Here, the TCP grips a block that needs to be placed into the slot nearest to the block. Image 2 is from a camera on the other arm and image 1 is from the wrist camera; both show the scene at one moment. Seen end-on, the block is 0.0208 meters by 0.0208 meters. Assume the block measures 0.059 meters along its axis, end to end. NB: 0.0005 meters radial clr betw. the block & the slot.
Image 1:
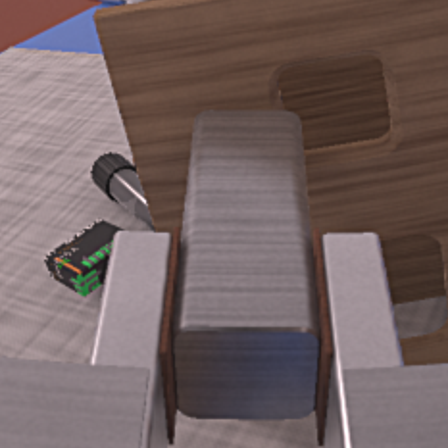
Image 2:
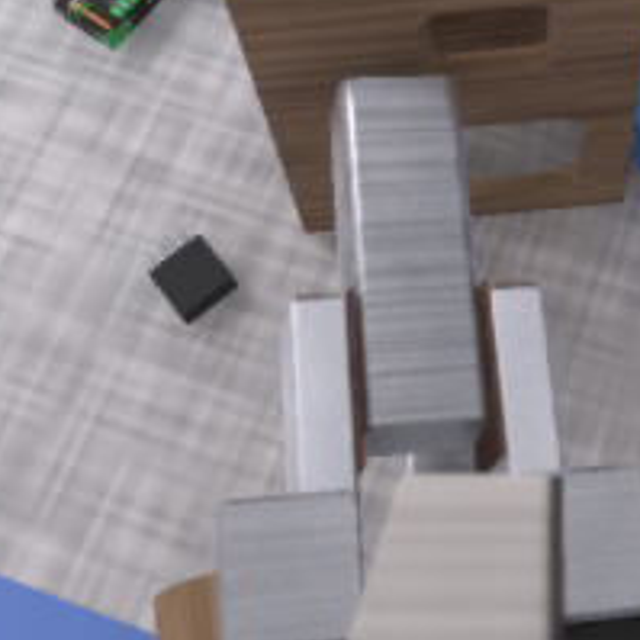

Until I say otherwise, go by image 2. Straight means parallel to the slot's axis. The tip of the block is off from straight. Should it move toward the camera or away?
away

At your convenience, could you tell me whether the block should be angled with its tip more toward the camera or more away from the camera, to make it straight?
Away

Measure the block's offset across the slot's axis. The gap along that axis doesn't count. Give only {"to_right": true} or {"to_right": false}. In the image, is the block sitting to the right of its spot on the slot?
{"to_right": false}

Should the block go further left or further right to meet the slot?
right

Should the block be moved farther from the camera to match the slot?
No

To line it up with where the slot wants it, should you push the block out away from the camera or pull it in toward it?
Pull in

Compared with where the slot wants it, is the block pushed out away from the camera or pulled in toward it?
Pushed out

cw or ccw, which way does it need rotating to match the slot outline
ccw

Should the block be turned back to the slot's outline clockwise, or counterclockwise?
counterclockwise
